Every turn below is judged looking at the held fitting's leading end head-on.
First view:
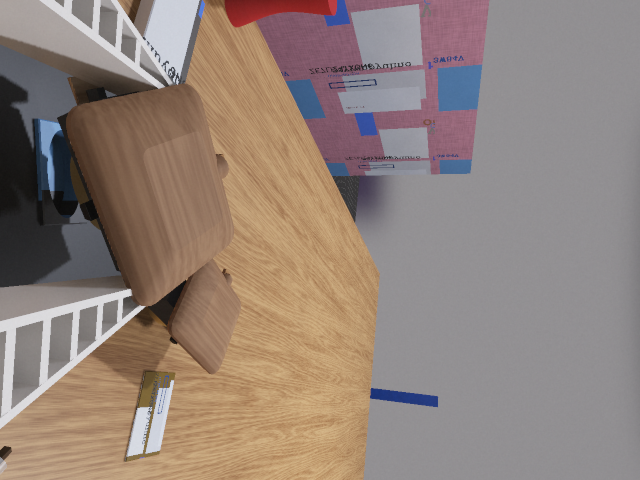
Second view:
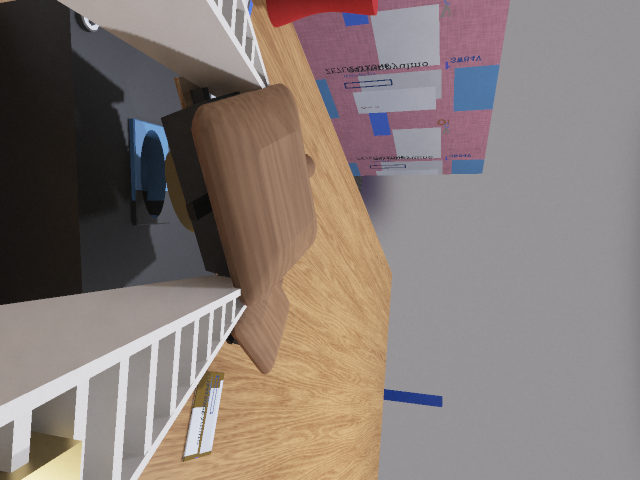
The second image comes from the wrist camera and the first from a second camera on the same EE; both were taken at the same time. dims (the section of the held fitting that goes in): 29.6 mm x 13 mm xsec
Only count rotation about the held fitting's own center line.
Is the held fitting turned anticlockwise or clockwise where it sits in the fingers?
Clockwise
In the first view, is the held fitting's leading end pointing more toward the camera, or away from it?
Away
